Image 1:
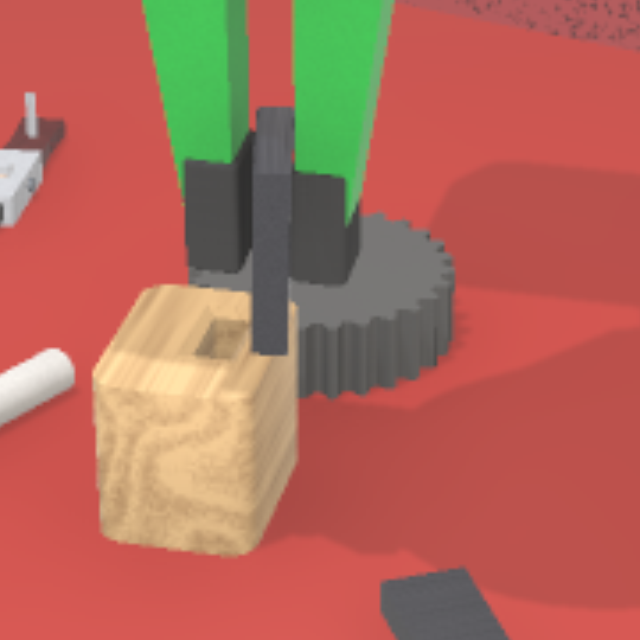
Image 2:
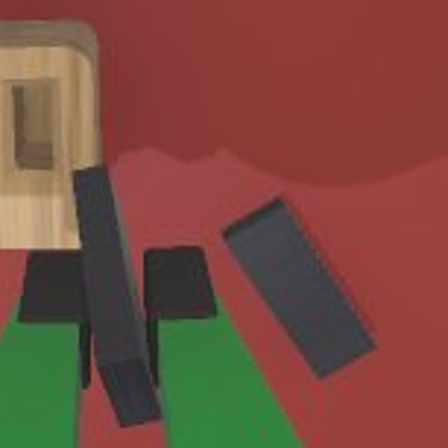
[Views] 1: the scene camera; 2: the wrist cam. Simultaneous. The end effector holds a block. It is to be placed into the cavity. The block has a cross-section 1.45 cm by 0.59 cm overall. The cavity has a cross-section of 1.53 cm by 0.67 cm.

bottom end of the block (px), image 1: [270, 322]
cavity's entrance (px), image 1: [221, 331]
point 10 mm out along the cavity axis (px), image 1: [219, 279]
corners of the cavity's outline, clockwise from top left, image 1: [214, 308], [251, 312], [228, 355], [190, 350]
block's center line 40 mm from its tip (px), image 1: [274, 149]
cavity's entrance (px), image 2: [32, 130]
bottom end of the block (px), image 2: [99, 199]
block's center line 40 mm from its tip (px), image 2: [128, 382]
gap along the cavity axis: 8.5 mm
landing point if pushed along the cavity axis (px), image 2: [100, 183]
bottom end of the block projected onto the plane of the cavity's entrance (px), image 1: [271, 366]
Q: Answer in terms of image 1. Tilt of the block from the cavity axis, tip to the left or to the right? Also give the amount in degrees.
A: left, 1.0°
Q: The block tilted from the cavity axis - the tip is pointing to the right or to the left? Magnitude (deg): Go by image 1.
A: left, 1.0°
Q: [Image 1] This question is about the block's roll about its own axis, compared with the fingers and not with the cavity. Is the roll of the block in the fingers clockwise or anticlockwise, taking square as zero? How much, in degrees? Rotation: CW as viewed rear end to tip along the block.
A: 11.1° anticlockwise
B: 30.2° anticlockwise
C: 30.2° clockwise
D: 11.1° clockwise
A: A
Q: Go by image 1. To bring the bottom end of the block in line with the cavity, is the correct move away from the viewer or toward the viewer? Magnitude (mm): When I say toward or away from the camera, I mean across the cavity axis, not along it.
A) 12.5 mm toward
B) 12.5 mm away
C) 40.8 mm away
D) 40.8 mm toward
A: B
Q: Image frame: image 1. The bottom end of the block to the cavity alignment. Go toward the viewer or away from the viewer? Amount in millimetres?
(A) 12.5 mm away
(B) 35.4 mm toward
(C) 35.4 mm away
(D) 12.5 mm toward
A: A
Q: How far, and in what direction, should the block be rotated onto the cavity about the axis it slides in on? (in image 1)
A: 11.8 degrees clockwise
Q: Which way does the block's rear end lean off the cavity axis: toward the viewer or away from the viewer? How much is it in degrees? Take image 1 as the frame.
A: toward, 20.1°
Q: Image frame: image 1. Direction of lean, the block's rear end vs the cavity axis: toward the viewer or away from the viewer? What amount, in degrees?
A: toward, 20.1°
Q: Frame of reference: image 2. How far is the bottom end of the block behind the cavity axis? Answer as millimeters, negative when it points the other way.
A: +7.1
